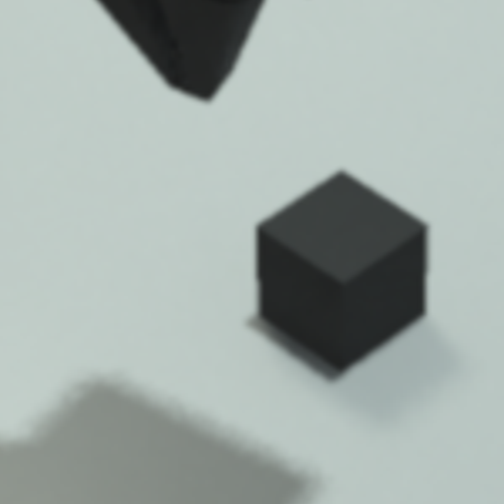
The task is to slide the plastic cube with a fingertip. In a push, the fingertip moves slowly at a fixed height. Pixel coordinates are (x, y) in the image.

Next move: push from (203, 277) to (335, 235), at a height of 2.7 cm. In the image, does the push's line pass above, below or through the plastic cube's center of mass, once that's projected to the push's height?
Above it

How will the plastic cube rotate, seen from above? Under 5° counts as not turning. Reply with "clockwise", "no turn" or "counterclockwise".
clockwise
